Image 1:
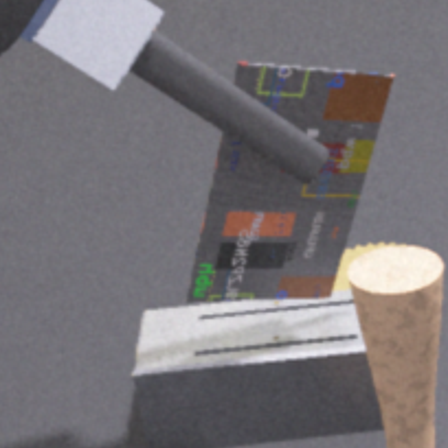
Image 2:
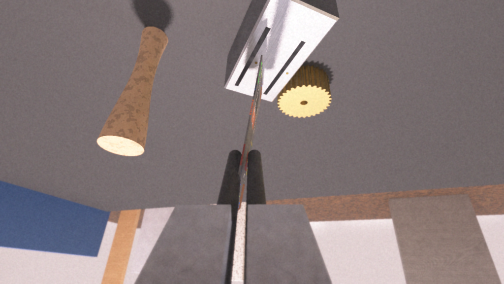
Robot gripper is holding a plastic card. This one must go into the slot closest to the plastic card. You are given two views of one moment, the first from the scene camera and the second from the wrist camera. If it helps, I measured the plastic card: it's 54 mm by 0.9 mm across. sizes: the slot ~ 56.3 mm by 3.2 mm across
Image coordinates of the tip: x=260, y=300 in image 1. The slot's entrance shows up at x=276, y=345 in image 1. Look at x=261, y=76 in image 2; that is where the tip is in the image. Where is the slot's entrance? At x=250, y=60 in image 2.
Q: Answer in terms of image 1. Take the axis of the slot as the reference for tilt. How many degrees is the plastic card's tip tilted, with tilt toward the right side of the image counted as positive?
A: -20°
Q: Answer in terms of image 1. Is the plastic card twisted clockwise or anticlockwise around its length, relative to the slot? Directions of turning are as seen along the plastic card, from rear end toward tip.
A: Anticlockwise
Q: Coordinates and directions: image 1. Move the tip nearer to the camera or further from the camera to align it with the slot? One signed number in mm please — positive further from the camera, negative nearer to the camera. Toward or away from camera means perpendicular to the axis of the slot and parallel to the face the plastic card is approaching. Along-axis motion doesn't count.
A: -7.5
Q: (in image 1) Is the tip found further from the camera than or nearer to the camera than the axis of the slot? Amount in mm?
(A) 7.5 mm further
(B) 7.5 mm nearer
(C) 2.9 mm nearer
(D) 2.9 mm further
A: A
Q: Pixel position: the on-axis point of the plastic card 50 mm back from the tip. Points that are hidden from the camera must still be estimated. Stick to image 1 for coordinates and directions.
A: x=292, y=171
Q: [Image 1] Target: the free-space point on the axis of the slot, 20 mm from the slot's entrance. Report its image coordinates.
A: x=268, y=295
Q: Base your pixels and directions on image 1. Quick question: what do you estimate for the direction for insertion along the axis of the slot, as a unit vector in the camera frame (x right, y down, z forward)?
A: [0.06, 0.84, 0.54]
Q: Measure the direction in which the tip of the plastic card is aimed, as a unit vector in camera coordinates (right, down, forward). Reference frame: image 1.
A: [-0.28, 0.81, 0.51]
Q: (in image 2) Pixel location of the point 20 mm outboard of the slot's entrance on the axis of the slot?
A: x=249, y=83
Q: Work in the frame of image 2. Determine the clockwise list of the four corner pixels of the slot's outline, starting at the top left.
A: x=266, y=26, x=270, y=28, x=238, y=86, x=234, y=85
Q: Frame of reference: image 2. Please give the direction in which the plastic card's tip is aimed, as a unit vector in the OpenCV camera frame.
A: [0.18, -0.97, 0.18]
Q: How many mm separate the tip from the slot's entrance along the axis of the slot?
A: 14.3 mm
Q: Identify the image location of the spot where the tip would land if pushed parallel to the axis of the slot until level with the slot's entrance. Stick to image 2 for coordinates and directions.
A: x=262, y=60
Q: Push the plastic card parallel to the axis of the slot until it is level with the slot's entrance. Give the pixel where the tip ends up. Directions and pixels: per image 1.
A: x=265, y=335
